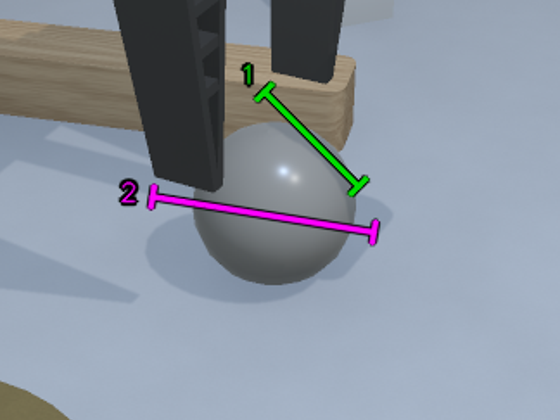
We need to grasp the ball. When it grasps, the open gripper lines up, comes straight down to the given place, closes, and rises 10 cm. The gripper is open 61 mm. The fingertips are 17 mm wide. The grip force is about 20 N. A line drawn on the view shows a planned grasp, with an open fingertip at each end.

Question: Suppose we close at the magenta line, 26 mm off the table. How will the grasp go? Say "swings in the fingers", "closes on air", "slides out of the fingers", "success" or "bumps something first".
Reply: success
